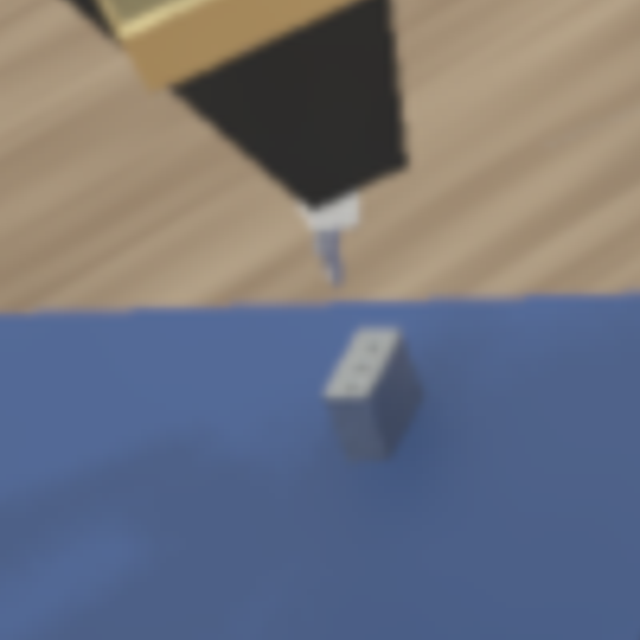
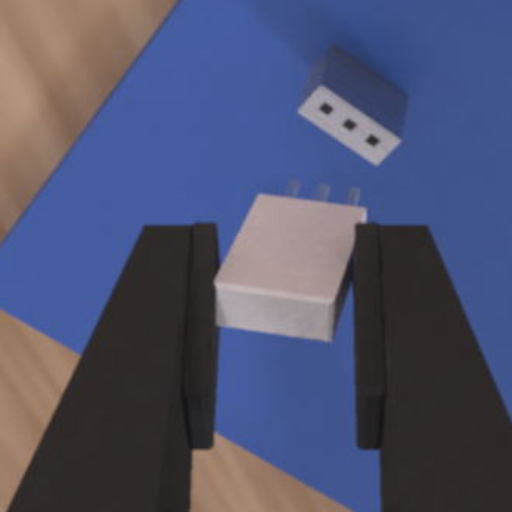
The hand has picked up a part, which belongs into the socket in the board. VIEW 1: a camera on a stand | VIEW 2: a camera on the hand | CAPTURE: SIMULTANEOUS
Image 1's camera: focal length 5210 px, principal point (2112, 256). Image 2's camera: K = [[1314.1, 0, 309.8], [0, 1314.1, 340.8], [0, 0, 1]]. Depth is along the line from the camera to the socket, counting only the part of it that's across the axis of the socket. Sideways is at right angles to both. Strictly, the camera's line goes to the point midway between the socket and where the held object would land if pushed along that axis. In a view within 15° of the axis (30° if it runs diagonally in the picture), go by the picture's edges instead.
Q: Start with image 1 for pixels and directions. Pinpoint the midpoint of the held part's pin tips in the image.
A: (328, 268)
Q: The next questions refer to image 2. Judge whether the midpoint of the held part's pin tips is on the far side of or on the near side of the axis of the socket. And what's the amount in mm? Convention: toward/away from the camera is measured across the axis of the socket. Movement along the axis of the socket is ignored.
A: 0.0 mm
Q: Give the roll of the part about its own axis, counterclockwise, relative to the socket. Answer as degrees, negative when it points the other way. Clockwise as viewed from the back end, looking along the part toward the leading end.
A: 34
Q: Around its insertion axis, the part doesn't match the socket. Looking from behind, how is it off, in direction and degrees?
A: Counter-clockwise by 34°
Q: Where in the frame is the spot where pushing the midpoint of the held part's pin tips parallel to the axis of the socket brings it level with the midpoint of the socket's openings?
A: (341, 124)
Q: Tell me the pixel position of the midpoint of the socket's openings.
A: (349, 126)
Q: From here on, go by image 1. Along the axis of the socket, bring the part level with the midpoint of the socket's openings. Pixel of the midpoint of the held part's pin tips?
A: (361, 358)
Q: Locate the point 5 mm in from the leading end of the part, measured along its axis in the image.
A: (323, 214)
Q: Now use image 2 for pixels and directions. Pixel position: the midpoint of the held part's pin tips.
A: (324, 188)
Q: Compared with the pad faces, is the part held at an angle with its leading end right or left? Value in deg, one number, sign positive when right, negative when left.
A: 11
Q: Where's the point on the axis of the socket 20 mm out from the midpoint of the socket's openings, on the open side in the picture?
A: (311, 278)
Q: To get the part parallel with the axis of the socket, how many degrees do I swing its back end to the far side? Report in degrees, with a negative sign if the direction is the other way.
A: 12
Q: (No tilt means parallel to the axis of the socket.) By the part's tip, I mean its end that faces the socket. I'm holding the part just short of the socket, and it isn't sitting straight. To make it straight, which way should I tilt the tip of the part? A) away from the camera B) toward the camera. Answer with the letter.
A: B
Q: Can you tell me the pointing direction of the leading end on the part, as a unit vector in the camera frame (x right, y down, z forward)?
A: [0.19, -0.53, 0.83]
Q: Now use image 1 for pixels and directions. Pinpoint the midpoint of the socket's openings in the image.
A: (362, 363)
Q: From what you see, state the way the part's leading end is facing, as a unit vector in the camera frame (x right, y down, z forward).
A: [-0.08, 0.87, 0.49]
